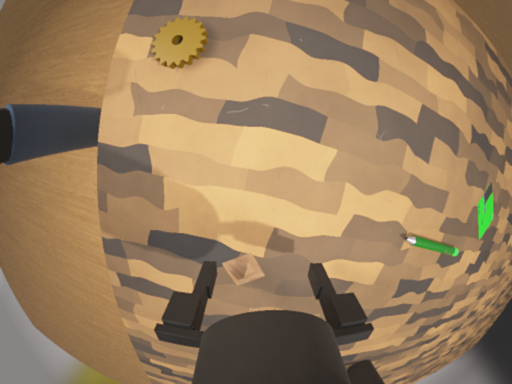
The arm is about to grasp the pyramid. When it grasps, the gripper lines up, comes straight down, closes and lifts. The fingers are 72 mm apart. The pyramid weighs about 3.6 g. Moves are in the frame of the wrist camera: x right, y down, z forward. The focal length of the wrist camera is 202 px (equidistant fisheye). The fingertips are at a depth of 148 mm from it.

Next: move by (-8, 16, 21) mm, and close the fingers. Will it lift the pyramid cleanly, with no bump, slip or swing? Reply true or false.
false

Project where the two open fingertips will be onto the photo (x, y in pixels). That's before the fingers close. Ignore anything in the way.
(212, 275) and (292, 277)
